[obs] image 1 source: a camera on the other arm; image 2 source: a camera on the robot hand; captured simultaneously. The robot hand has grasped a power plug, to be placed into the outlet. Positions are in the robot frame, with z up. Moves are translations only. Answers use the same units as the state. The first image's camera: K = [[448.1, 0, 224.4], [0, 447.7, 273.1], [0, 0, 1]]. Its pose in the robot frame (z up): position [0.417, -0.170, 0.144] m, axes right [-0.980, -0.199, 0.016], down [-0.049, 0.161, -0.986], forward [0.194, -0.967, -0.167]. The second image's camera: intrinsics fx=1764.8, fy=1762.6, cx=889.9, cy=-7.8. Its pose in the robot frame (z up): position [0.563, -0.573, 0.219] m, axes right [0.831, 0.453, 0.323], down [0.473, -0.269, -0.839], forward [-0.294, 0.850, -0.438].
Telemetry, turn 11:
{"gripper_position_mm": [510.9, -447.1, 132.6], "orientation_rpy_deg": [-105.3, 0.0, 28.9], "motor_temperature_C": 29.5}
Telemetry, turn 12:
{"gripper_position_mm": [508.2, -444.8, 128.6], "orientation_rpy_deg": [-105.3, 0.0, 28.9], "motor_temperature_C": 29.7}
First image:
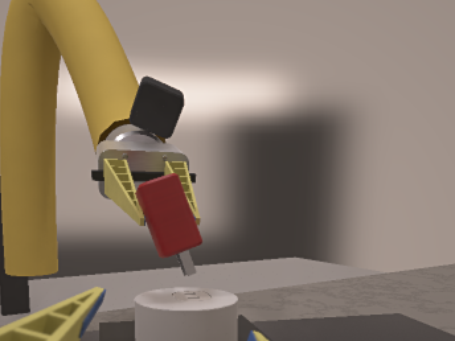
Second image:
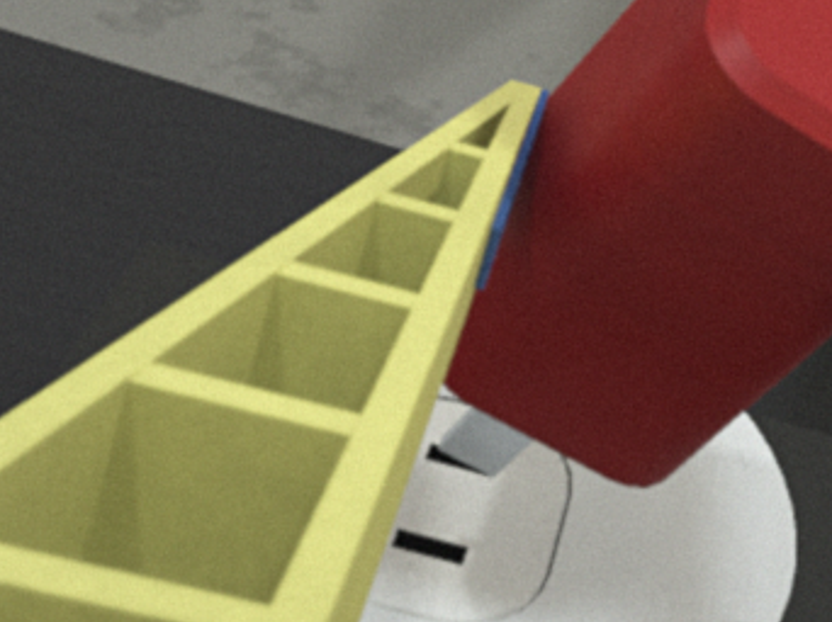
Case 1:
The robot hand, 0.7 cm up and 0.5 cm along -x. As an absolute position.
[503.2, -444.8, 135.6]
